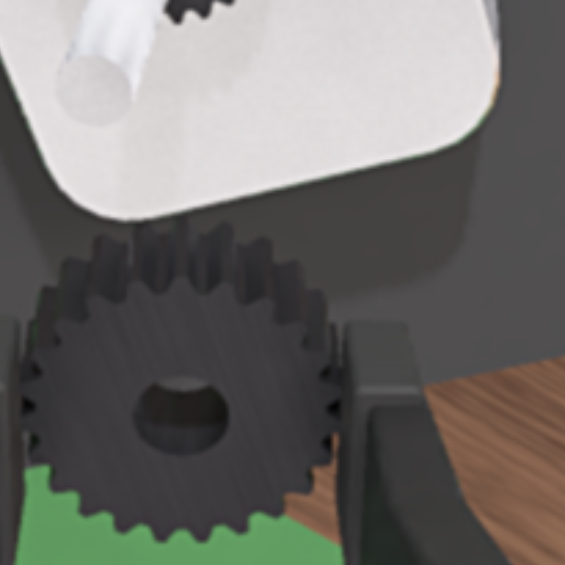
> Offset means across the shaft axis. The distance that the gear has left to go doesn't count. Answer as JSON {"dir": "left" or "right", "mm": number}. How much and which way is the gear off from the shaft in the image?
{"dir": "right", "mm": 15.9}
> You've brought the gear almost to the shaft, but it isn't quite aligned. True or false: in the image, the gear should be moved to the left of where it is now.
True
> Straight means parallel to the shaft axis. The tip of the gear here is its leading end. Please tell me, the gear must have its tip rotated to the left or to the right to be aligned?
To the right.
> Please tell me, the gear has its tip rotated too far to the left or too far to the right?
Too far to the left.
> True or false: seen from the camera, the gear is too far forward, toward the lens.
False
